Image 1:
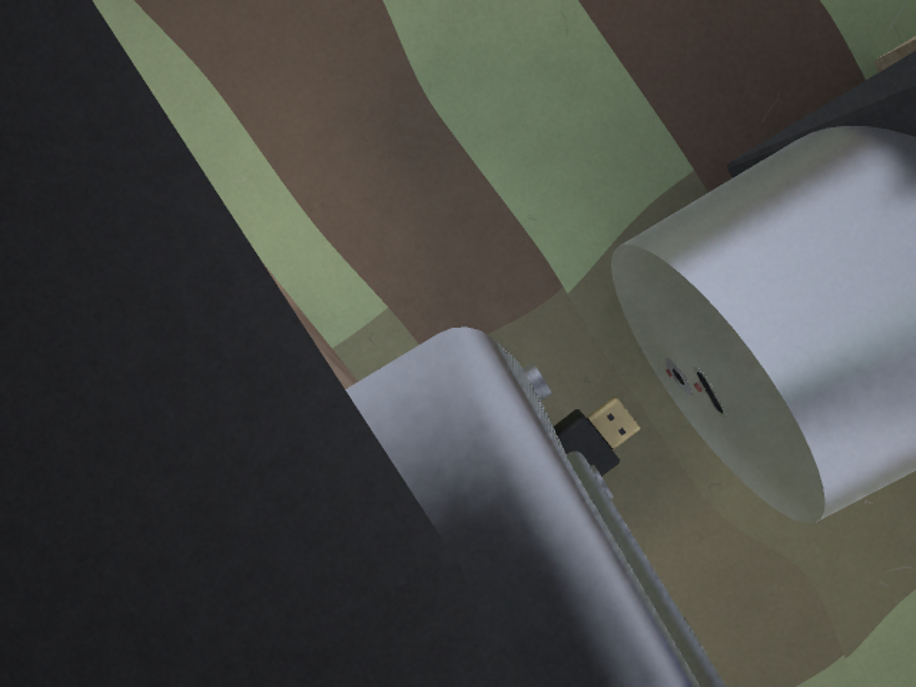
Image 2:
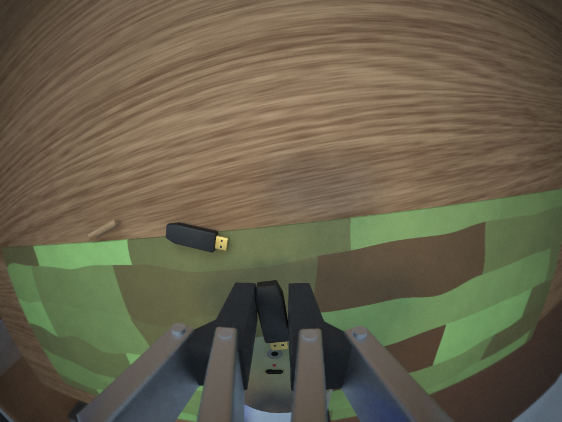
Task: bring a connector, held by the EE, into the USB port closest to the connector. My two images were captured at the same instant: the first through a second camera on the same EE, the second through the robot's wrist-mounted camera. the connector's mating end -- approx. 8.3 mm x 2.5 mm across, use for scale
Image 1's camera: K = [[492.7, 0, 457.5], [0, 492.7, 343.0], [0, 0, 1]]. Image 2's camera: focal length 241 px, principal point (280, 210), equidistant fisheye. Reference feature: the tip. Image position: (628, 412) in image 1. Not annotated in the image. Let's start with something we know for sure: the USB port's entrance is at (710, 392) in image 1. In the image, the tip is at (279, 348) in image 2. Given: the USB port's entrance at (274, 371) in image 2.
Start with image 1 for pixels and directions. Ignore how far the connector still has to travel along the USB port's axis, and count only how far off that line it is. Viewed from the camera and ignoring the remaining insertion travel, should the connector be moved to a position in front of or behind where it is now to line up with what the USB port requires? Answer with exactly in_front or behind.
in_front

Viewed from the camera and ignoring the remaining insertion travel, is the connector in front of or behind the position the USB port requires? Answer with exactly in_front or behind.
behind

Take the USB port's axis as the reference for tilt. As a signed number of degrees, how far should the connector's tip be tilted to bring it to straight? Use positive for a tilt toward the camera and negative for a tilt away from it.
-3°

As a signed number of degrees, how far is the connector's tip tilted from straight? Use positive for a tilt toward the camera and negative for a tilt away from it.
+3°

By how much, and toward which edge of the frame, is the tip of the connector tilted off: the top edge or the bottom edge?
8° toward the top edge

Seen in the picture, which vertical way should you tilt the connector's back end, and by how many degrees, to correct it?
Up, 8°

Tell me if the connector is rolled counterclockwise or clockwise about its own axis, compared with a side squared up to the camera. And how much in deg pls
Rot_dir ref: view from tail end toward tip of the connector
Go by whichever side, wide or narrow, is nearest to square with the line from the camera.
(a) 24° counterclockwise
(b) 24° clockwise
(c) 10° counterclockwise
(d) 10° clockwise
b

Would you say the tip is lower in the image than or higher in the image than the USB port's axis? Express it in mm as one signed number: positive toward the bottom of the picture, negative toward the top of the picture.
-4

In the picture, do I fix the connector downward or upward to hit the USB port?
Fix it downward in the picture.
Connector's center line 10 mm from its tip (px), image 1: (587, 443)
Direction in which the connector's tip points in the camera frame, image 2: [0.14, 0.97, 0.20]
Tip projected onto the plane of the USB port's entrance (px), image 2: (279, 366)
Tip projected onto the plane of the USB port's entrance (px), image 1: (694, 375)
